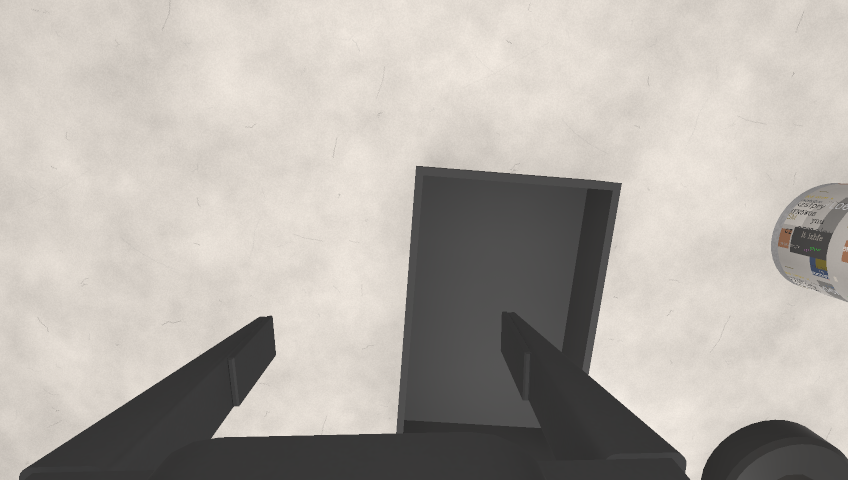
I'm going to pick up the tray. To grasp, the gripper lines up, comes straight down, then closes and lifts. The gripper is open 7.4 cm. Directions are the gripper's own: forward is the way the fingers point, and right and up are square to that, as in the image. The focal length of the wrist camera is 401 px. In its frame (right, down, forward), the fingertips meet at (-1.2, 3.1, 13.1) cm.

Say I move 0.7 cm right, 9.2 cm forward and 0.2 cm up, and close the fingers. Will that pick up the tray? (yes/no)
yes
